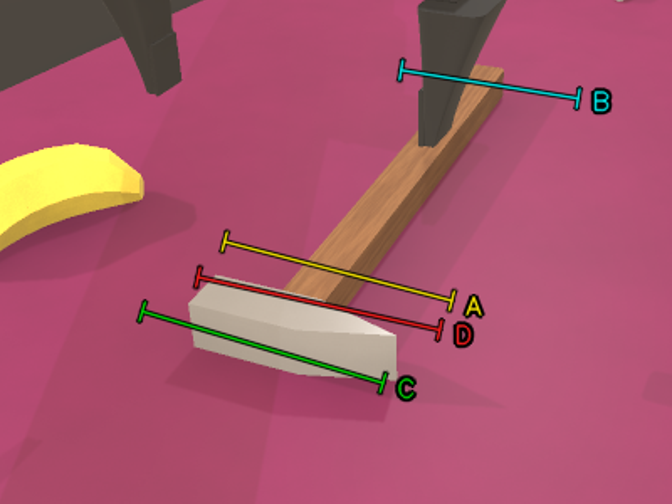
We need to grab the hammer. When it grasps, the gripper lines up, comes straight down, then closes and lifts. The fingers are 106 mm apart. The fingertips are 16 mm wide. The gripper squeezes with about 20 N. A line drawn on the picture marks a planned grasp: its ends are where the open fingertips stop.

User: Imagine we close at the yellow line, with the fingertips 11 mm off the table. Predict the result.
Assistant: It's held firmly, and lifts cleanly.
